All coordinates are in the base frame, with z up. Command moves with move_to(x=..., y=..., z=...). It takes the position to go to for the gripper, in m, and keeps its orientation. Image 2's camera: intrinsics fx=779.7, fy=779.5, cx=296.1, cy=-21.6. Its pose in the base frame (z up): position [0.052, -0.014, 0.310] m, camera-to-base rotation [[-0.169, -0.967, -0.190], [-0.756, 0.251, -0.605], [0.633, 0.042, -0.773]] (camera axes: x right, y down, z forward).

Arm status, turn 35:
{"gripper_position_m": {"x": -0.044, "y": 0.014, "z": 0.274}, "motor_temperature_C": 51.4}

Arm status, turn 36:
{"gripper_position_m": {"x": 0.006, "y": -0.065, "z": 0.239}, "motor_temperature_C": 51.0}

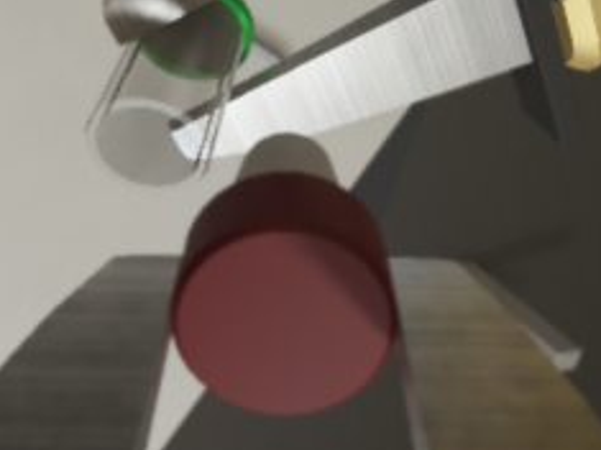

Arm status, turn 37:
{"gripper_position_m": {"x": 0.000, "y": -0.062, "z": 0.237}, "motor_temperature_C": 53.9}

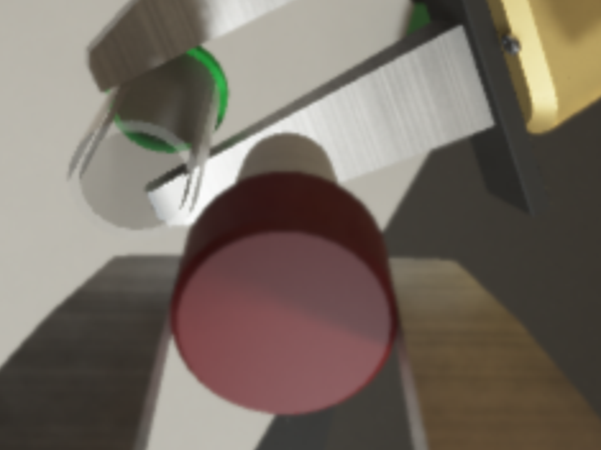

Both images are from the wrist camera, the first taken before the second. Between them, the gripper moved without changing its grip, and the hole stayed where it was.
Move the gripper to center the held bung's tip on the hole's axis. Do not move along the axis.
move_to(x=-0.003, y=-0.042, z=0.220)

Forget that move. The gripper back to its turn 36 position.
move_to(x=0.006, y=-0.065, z=0.239)
